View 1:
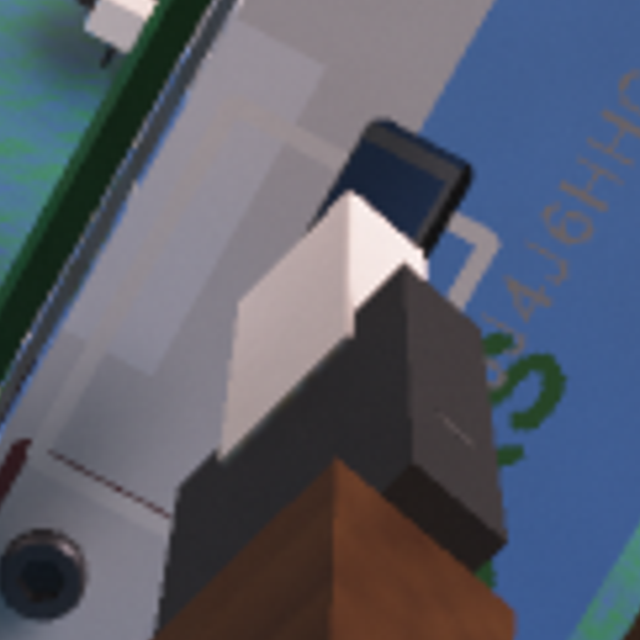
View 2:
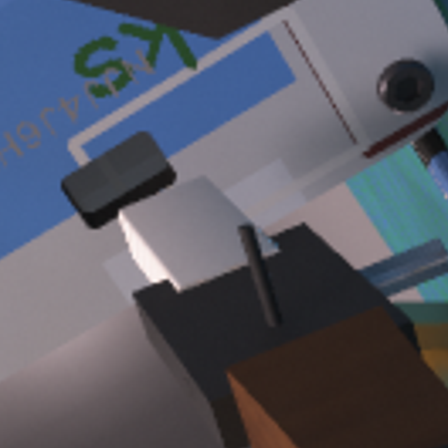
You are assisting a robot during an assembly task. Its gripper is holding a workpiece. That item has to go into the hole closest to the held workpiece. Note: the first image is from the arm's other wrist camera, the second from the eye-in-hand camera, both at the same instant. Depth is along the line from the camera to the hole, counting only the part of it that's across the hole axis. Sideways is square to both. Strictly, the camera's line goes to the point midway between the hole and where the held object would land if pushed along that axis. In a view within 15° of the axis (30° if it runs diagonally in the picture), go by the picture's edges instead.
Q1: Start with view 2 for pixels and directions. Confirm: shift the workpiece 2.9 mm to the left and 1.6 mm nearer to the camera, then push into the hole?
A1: Not yet. Swing the workpiece's tail end 7° to the left, pivoting on its leading end. Twist it 13° anticlockwise, as seen from its tail end. Then make that move, and push it straight in.
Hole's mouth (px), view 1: (382, 218)
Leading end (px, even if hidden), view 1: (330, 278)
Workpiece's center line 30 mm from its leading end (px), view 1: (322, 567)
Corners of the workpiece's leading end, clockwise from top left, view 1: (348, 191), (422, 255), (313, 364), (240, 302)
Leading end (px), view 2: (168, 216)
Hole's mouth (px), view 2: (118, 180)
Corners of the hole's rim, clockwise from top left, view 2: (56, 182), (146, 127), (180, 179), (91, 233)
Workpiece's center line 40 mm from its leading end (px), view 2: (346, 420)
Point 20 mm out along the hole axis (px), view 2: (154, 274)
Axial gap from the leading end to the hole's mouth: 7.7 mm
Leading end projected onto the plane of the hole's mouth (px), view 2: (154, 183)
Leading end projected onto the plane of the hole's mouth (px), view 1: (323, 242)

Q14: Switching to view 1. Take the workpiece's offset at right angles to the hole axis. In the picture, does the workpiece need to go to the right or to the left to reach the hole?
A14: It needs to go to the right.
